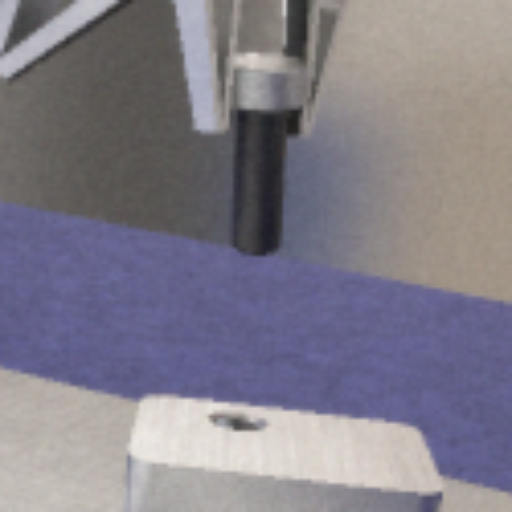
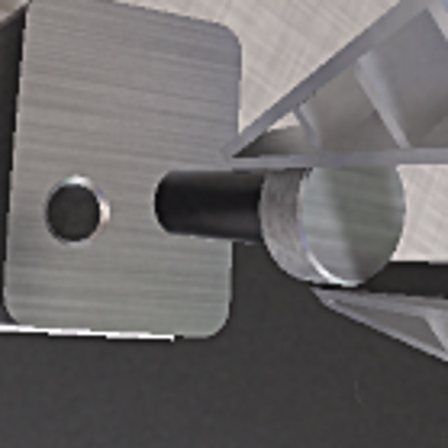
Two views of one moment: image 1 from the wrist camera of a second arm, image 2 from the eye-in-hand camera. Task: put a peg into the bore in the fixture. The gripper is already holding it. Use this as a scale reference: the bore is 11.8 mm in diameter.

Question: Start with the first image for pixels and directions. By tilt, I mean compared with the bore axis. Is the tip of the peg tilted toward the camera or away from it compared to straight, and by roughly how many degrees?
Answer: Away from the camera, 7.5°
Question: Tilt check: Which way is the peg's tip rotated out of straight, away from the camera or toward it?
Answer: The tip is rotated 7.5° away from the camera.
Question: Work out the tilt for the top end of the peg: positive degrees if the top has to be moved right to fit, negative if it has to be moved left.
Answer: +4.7°
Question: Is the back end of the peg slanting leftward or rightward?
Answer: It slants leftward.
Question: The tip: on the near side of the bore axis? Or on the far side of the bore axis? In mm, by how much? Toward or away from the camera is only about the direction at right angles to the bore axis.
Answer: 1.2 mm to the near side
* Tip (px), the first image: [255, 249]
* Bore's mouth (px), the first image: [238, 421]
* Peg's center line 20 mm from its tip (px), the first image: [259, 163]
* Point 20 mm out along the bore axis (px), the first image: [248, 340]
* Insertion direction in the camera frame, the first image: [-0.13, 0.95, 0.27]
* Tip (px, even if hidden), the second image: [178, 202]
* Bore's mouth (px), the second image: [76, 212]
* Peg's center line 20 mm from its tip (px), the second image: [253, 205]
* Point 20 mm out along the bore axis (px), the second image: [118, 204]
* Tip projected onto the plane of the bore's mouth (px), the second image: [81, 217]
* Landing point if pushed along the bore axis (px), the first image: [233, 422]
